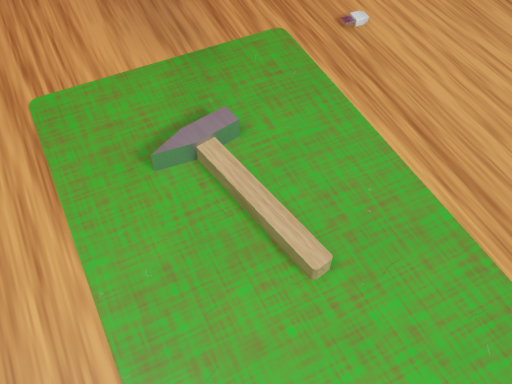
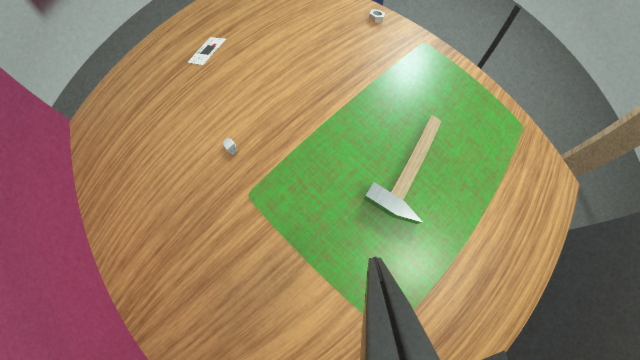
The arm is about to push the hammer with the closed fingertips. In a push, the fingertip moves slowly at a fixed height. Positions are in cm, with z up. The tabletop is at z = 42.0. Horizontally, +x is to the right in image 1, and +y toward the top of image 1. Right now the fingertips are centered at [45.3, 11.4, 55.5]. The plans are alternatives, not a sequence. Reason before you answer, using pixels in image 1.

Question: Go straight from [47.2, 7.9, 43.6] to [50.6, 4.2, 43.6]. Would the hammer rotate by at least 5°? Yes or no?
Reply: Center of mass: [207, 143]
Path: [169, 106] to [205, 137]
The line of the push goes through the center of mass.
That leaves almost no lever to turn it.
Answer: No

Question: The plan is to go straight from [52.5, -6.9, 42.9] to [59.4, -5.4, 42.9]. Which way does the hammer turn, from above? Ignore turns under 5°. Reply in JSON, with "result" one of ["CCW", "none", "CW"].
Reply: Center of mass: [207, 143]
Path: [221, 254] to [314, 237]
Looking along the push, its line passes 11.0 cm right of the center of mass.
Pushing on the right turns it counterclockwise.
Answer: {"result": "CCW"}

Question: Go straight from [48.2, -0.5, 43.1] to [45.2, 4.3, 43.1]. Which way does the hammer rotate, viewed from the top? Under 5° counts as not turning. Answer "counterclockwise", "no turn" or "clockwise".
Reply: Center of mass: [207, 143]
Path: [172, 184] to [143, 140]
Looking along the push, its line passes 4.6 cm left of the center of mass.
Pushing on the left turns it clockwise.
Answer: clockwise
